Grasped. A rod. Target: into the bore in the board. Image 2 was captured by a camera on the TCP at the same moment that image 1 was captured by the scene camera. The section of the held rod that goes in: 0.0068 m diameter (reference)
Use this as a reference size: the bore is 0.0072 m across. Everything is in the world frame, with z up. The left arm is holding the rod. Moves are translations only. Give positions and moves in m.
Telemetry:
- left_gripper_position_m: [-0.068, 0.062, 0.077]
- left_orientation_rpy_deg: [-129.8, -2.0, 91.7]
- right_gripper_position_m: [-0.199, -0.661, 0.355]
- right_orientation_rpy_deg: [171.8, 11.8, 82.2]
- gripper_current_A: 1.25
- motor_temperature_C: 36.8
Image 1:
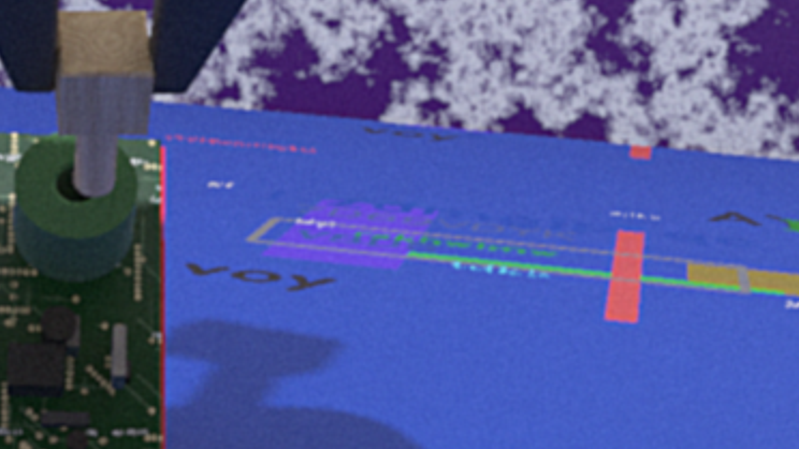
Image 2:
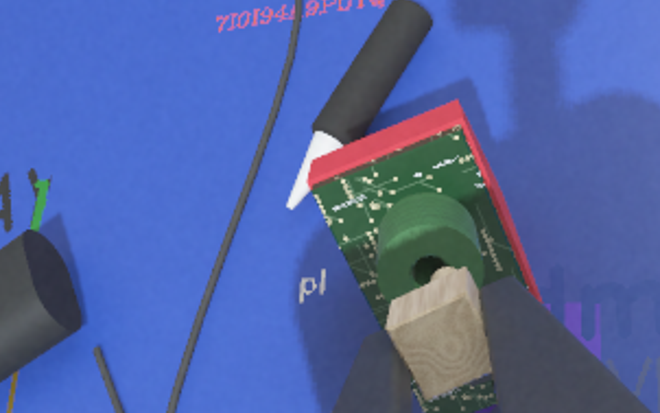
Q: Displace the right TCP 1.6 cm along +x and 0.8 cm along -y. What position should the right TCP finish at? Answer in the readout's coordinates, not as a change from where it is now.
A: [-0.183, -0.669, 0.355]
